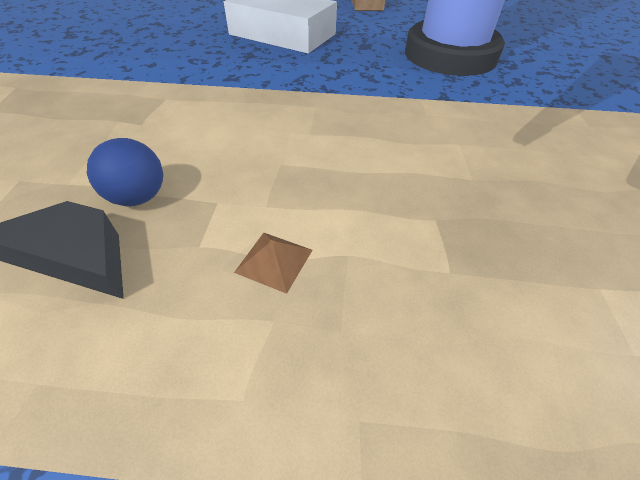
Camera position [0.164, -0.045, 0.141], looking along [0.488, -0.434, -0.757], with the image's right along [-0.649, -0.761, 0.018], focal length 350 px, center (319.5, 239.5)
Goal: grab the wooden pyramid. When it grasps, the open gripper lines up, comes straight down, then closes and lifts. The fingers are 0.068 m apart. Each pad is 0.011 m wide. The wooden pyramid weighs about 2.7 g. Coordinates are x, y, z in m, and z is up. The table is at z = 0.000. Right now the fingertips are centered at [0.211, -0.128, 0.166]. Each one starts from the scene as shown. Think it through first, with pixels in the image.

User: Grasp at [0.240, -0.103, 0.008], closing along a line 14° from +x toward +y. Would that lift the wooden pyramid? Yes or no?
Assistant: Open fingertips: [249, 238] and [366, 308]
Their height above the table: 0.008 m
Way in: clear.
The fingers overlap it by 0.006 m from their tips.
They meet a corner or a slope.
That's too steep for friction to hold.
Answer: No

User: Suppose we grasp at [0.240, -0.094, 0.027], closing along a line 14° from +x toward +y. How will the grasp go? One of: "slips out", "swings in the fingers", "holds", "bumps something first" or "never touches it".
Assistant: Open fingertips: [227, 220] and [356, 297]
Their height above the table: 0.027 m
Way in: clear.
Between the pads: nothing. They close 0.016 m short of it.
Answer: never touches it
